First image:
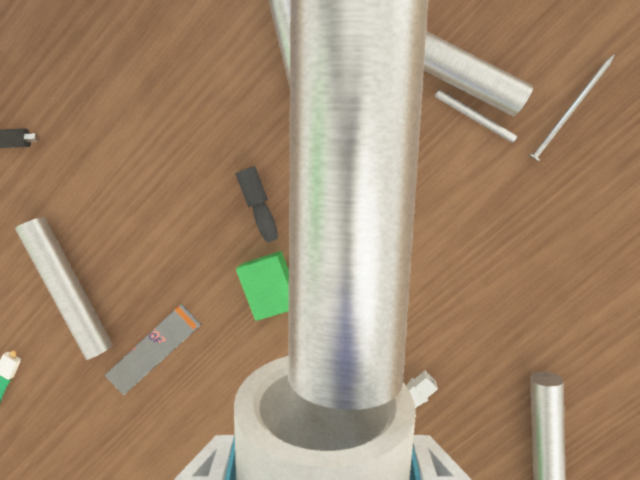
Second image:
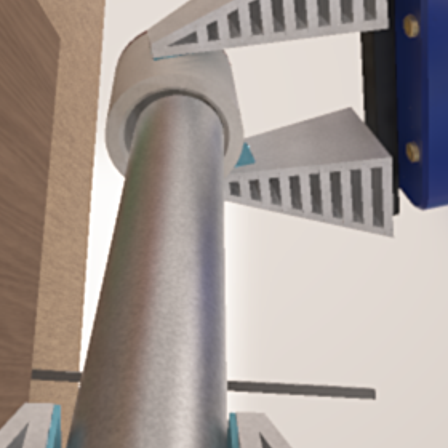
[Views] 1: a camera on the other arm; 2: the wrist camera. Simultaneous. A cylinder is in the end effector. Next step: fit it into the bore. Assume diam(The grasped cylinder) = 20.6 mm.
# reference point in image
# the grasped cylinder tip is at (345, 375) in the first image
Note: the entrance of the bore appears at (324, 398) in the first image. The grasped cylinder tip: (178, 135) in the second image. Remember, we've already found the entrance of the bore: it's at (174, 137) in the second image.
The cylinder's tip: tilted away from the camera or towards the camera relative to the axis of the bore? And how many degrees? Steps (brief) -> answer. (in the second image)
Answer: Tip at (178, 135)
50 mm back along its center line: (165, 273)
If it were straight, that would be at (182, 270)
The difference has a component of 2.7 px away from the camera
At about 4.76 px/mm, that's 2.7 / 4.76 = 0.6 mm
Its back end leans asin(0.6 / 50) = 1° that way, so its tip points towards the camera
Final answer: Towards, 1 deg

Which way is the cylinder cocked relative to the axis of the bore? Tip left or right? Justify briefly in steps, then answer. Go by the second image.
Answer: Tip at (178, 135)
50 mm back along its center line: (165, 273)
If it were straight, that would be at (182, 270)
The difference has a component of 16.9 px left
At about 5.87 px/mm, that's 16.9 / 5.87 = 2.9 mm
Its back end leans asin(2.9 / 50) = 3° that way, so its tip points right
Final answer: Right

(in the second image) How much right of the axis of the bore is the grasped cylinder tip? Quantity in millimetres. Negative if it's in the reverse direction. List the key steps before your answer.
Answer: Tip at (178, 135), bore at (174, 137)
Gap along the axis ≈ 6.1 mm
Pushed straight in, it lands at (178, 123)
Its miss has a component of 4.9 px right
Scale that way ≈ 4.18 px/mm
Offset = 4.9 / 4.18 = 1.2 mm
Final answer: +1.2

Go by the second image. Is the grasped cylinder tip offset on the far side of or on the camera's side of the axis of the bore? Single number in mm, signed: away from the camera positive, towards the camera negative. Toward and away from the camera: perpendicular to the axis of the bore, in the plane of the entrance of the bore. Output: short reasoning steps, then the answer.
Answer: The second image: tip at (178, 135), bore at (174, 137)
The first image: tip at (345, 375), bore at (324, 398)
Let g be the gap along the axis, d the offset away from the second image's camera, and s the offset to the right in the second image
s ≈ 1.2 mm
In the second image it looks -0.5 mm out along the axis: 0.46 g + 0.89 d - 0.01 s = -0.5
In the first image it looks 4.0 mm out along the axis: 0.81 g + 0.07 d - 0.58 s = 4.0
Solving: g = 6.1 mm, d = -3.7 mm
Final answer: -3.7
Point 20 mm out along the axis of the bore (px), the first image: (327, 300)
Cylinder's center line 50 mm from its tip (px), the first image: (355, 86)
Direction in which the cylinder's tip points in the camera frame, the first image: [-0.02, 0.98, 0.22]
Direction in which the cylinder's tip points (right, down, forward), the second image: [0.08, -0.44, 0.89]
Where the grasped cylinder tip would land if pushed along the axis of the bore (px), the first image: (343, 405)

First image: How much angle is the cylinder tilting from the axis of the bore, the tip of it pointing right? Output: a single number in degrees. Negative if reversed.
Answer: 0
